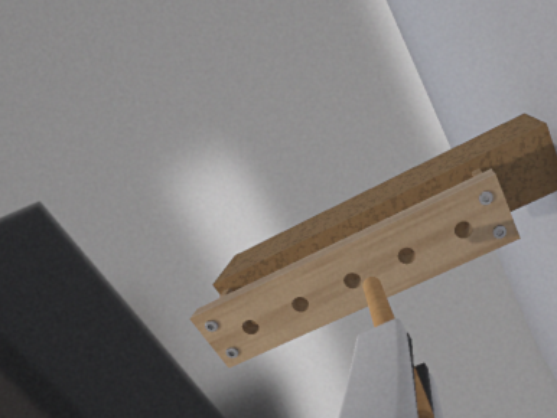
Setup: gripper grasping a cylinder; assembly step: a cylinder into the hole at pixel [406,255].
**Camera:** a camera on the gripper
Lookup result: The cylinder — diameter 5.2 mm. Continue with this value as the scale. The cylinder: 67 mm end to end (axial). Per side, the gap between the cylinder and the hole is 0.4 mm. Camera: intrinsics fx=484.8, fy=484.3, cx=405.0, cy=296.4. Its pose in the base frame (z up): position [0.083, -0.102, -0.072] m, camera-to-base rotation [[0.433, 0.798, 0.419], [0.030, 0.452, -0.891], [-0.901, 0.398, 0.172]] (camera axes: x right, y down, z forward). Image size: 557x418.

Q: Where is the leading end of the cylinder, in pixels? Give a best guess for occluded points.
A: [371, 284]
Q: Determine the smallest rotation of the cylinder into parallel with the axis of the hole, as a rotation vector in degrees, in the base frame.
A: [10, 0, -2]
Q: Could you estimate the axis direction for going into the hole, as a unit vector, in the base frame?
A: [0.00, -1.00, 0.00]
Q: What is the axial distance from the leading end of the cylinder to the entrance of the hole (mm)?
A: 26 mm
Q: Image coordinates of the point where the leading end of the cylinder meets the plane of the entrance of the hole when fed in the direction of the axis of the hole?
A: [374, 251]
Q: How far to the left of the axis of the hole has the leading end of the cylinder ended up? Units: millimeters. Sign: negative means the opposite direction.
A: 11
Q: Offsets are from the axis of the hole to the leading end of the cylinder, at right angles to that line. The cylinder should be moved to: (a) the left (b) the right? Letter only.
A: b
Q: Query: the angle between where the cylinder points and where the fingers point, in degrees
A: 10°
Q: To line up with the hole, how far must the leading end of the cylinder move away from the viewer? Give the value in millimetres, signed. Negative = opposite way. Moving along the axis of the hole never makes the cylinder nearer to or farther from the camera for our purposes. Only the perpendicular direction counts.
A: 2
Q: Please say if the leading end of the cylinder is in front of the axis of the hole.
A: Yes
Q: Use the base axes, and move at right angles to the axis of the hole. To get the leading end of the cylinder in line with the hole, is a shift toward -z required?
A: Yes
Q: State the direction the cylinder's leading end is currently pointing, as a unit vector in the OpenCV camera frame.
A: [-0.17, -0.35, 0.92]
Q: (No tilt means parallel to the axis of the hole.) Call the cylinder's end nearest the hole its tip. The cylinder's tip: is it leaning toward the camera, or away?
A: away
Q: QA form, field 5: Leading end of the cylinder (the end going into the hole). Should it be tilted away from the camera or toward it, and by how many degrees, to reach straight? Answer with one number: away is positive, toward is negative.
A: -6°
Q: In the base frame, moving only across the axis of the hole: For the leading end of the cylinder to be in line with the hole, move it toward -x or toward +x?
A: +x
